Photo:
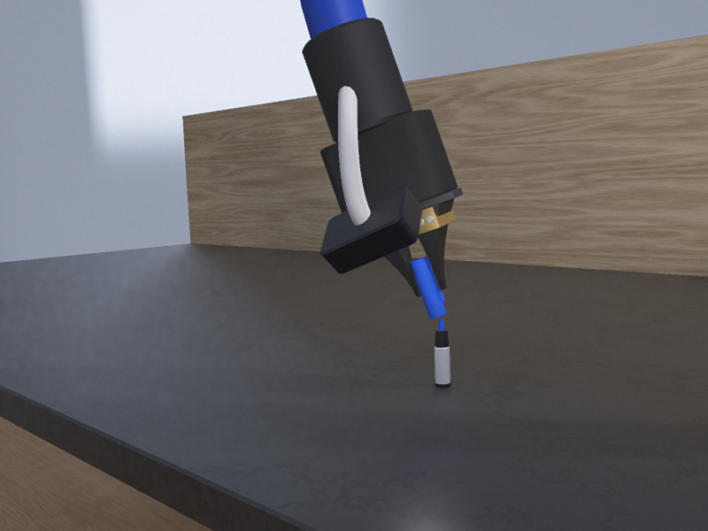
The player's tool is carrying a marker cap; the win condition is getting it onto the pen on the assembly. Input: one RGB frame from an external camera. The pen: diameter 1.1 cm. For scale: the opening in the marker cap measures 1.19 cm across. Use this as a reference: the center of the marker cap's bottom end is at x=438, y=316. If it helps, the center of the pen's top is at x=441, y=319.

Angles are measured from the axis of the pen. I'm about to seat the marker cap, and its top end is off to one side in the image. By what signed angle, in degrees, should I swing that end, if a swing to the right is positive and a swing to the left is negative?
18°

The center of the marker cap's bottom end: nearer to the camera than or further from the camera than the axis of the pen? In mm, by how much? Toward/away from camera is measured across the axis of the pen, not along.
Can't tell exactly from this view: somewhere between 19 mm nearer and 1 mm nearer. A closer look or another angle would help.

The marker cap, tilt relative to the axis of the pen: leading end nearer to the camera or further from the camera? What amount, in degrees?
Nearer, 2°
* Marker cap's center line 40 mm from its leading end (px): x=421, y=267
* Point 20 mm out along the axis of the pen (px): x=440, y=294
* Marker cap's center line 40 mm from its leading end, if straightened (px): x=436, y=265
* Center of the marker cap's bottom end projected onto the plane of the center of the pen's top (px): x=438, y=320
